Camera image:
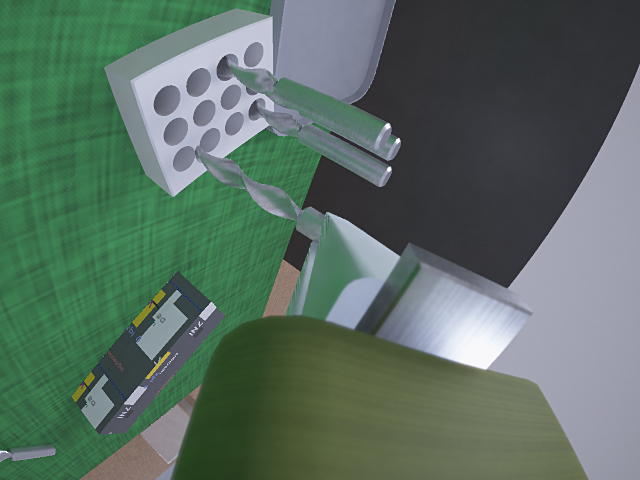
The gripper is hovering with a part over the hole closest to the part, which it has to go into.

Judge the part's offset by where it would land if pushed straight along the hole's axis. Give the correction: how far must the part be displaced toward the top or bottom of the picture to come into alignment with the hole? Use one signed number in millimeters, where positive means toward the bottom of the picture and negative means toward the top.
+7.0 mm
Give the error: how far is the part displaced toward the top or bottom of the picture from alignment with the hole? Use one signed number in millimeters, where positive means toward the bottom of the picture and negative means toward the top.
-7.0 mm
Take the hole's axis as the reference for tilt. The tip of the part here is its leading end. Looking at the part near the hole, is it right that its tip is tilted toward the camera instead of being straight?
Yes
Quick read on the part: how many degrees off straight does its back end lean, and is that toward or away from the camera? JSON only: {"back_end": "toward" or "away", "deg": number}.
{"back_end": "away", "deg": 4}
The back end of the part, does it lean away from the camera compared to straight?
Yes
